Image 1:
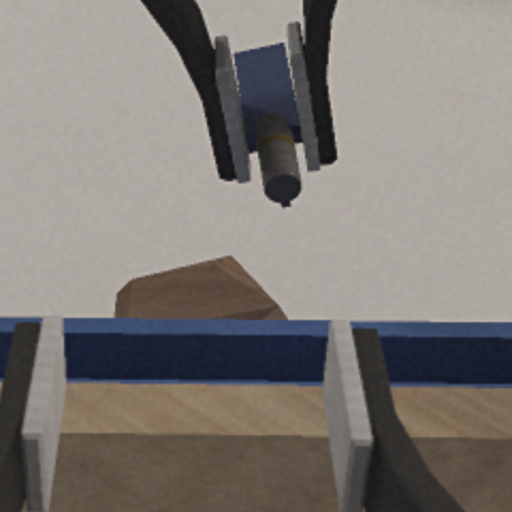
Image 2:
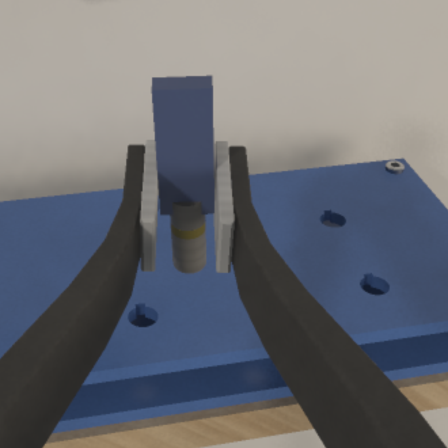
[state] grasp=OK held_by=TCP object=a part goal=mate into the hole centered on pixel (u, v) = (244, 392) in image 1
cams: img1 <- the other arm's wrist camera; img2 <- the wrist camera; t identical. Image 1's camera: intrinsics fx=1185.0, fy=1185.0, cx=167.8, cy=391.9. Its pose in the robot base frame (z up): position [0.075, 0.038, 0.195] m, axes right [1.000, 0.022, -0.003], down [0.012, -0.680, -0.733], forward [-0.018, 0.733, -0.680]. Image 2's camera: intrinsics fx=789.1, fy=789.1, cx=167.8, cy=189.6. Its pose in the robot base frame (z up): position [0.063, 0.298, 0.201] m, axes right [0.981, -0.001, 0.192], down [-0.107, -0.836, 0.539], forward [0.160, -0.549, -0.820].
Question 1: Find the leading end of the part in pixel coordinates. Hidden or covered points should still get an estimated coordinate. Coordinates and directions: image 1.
(283, 188)

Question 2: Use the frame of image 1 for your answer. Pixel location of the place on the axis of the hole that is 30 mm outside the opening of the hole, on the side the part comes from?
(239, 276)

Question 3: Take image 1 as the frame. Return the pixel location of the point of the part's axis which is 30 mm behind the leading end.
(265, 85)

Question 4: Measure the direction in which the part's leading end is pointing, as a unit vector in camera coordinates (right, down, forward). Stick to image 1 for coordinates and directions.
[0.04, 0.74, -0.67]

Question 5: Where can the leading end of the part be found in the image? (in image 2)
(189, 262)

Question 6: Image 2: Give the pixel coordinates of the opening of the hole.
(143, 316)

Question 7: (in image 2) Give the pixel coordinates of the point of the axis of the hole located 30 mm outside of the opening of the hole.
(140, 208)

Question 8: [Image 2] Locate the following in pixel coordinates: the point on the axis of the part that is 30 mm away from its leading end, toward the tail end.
(184, 132)

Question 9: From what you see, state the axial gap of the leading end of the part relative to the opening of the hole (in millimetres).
29.4 mm

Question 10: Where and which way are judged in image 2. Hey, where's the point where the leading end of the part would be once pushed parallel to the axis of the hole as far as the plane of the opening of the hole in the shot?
(187, 371)

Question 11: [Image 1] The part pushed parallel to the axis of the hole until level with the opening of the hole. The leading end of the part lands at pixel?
(293, 299)

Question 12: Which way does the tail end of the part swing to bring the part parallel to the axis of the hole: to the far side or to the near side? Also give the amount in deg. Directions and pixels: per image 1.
far side, 5°

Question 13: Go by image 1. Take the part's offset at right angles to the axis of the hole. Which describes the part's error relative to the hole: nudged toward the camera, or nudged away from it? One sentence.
It's nudged toward the camera.

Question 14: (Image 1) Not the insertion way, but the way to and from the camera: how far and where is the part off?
17.9 mm too close to the camera

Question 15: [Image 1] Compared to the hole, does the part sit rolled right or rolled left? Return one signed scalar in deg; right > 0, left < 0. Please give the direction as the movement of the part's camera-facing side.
-12

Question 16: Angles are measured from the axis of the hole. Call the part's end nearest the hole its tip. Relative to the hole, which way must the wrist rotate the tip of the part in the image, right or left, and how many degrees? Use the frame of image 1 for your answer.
Left, 3 degrees

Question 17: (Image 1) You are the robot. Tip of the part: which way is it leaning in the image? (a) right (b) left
a

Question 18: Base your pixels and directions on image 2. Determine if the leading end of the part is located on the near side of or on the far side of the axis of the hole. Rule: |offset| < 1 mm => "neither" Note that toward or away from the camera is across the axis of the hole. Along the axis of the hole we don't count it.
near side

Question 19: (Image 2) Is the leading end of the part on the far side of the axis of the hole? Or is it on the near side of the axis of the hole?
near side

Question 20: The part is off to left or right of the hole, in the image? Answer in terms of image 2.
Right

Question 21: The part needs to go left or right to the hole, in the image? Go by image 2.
Left

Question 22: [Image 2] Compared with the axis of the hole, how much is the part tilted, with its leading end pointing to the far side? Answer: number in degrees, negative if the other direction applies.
6

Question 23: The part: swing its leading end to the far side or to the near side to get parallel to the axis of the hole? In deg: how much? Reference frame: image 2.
near side, 6°
